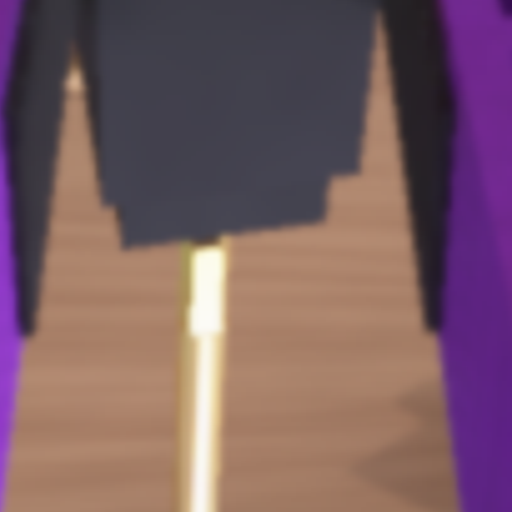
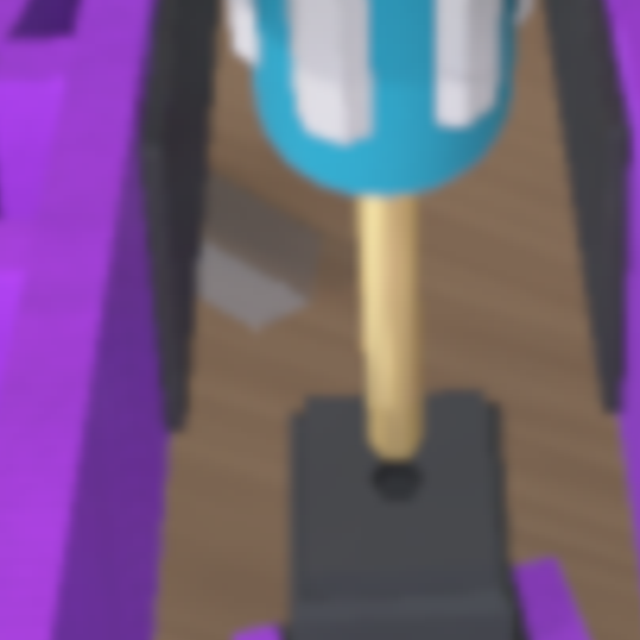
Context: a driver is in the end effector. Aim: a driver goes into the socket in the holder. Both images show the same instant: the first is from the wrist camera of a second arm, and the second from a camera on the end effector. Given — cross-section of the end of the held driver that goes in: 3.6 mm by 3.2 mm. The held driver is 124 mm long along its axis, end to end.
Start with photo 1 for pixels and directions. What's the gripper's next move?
It's lined up and straight, so slide it straight in.
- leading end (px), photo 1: (205, 232)
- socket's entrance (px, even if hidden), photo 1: (207, 159)
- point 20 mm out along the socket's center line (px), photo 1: (201, 330)
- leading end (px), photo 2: (395, 438)
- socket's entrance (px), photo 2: (397, 478)
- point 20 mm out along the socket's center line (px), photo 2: (393, 373)
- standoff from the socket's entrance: 0.008 m
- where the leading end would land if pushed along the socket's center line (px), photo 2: (397, 478)
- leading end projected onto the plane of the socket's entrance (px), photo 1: (207, 159)
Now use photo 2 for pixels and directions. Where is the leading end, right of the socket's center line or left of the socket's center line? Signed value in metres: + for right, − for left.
0.000
